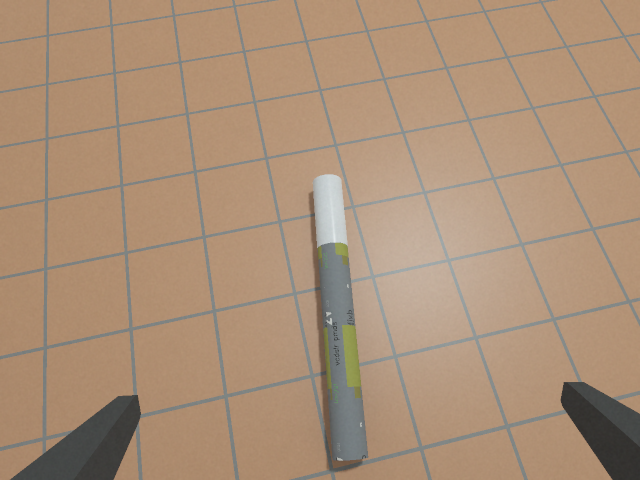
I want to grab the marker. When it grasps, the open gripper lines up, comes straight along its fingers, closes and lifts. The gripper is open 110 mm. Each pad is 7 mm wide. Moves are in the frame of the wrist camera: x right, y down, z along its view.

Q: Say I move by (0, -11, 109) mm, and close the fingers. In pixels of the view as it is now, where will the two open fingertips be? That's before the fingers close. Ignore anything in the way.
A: (227, 301) and (443, 296)

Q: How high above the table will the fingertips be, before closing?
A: 6 mm

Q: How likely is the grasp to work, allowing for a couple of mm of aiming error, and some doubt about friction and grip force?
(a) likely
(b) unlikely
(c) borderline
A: a
